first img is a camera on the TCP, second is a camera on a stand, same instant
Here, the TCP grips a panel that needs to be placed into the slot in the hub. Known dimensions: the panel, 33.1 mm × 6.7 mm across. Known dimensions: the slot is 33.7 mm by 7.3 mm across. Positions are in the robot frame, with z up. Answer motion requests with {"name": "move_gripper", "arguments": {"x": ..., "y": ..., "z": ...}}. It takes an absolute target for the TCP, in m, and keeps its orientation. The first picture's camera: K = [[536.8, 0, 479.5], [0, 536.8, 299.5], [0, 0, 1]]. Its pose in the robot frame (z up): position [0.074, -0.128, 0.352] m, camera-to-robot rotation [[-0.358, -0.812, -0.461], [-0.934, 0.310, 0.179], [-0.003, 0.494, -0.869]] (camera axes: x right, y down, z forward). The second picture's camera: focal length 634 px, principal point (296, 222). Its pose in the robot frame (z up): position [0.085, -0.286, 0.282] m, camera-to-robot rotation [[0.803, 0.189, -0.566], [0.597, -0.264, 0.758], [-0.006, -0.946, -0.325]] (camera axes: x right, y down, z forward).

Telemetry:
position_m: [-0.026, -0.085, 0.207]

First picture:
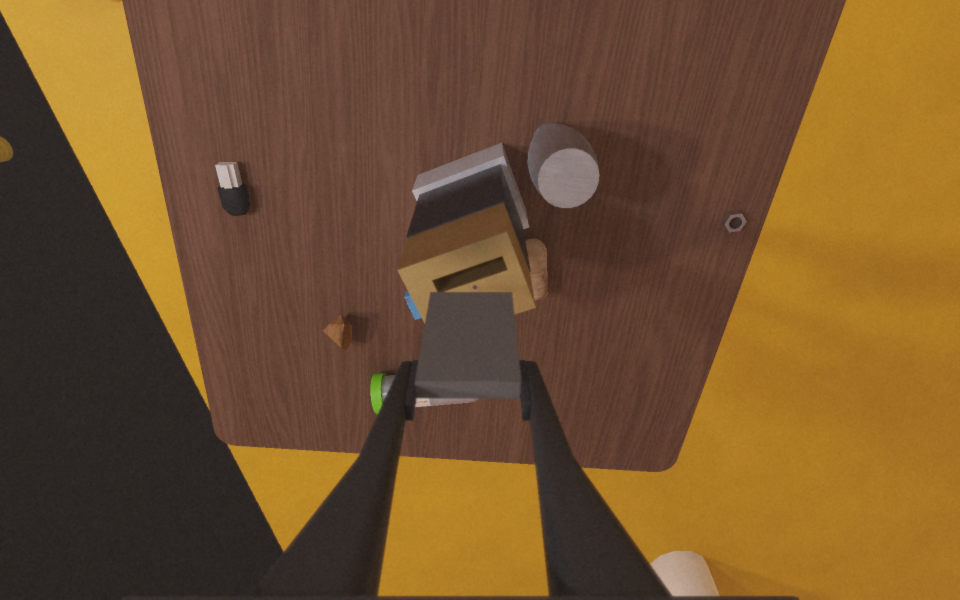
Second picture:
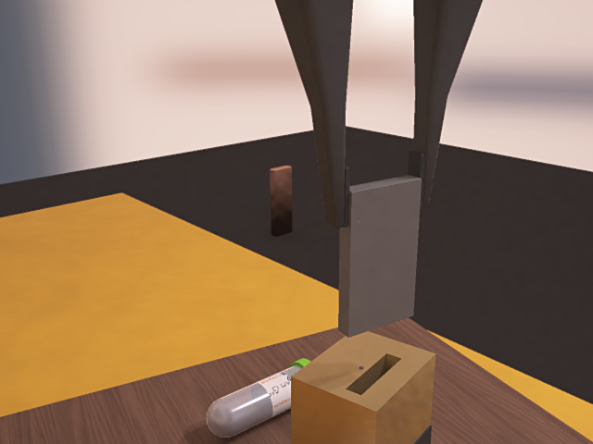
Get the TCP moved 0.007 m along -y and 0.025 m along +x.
{"name": "move_gripper", "arguments": {"x": -0.001, "y": -0.092, "z": 0.207}}
